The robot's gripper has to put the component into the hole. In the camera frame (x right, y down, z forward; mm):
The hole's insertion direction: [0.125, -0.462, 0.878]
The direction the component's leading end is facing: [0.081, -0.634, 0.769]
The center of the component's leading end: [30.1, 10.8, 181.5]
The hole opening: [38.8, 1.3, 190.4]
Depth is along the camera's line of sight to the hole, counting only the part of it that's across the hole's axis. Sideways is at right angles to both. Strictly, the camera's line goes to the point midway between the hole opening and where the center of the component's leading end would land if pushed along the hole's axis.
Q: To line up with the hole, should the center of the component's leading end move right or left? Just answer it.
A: Right
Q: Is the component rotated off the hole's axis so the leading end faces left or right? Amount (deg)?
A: 1° left
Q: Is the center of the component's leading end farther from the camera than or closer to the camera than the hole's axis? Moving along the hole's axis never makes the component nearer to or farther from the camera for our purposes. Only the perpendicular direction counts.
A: Farther
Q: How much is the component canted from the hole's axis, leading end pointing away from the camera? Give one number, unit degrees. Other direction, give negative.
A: -12
